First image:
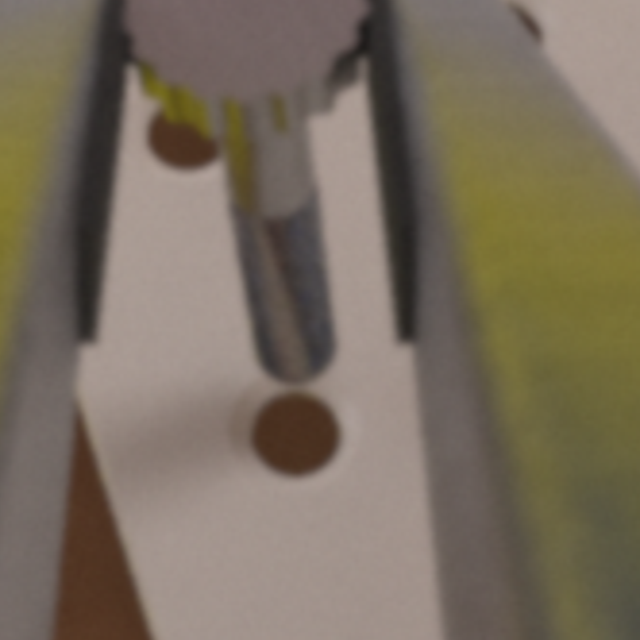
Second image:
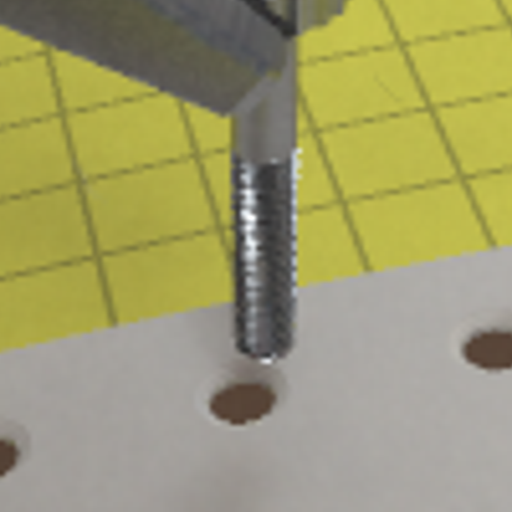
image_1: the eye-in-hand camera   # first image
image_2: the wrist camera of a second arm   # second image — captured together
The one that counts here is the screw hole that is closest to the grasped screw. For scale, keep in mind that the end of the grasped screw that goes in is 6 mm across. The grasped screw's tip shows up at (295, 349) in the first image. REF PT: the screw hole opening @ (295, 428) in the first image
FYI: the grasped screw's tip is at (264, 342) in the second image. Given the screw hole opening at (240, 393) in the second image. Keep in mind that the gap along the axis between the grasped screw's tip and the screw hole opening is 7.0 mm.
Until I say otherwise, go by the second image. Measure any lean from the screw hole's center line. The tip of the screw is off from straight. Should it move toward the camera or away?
away
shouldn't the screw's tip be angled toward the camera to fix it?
no
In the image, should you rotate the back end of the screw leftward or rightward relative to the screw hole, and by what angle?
Leftward, 6°
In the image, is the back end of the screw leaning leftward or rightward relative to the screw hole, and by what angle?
Rightward, 6°
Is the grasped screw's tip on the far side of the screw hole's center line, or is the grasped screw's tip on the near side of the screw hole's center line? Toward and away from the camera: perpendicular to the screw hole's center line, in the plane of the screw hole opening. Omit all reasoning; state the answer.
Near side
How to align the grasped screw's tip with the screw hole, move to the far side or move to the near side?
Far side
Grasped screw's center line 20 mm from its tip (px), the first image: (274, 202)
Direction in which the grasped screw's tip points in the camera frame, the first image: [0.08, 0.61, 0.79]
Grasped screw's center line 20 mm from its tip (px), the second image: (264, 173)
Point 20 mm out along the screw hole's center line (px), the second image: (218, 237)
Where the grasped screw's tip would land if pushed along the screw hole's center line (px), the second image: (271, 395)
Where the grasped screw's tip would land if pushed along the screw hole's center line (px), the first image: (297, 388)
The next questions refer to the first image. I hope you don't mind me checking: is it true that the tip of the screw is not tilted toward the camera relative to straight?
No
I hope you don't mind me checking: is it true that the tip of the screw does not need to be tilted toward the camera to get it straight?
Yes
